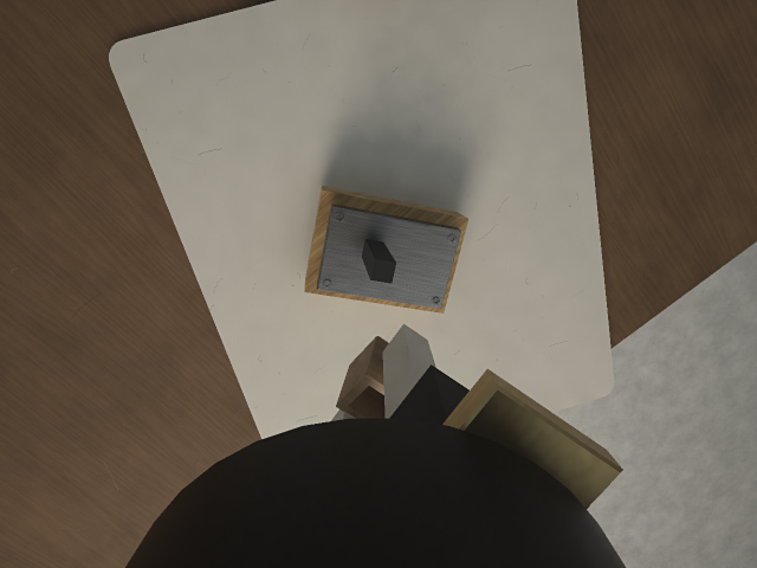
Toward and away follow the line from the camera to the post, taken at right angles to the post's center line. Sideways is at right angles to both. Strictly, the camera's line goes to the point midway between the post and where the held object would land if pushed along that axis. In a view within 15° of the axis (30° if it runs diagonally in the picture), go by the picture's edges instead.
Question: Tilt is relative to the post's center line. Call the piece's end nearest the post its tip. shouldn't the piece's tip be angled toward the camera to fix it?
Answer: no
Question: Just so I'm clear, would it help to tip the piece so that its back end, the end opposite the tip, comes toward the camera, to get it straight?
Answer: Yes
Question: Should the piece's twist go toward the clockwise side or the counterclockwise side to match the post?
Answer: counterclockwise
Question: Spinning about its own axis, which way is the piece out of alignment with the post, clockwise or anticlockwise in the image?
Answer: It's out clockwise.
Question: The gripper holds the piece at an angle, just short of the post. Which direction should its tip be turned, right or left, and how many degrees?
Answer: Left, 20 degrees
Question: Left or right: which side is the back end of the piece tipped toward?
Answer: Left
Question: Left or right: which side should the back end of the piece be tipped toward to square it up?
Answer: Right
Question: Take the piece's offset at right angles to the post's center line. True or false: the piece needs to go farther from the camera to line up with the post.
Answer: False
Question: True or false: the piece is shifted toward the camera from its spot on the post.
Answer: False
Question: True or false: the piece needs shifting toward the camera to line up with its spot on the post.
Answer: True
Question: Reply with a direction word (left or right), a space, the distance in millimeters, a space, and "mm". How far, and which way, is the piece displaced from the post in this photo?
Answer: left 14.4 mm
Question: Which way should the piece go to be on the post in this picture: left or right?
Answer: right
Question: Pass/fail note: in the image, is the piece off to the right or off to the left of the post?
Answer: Off to the left
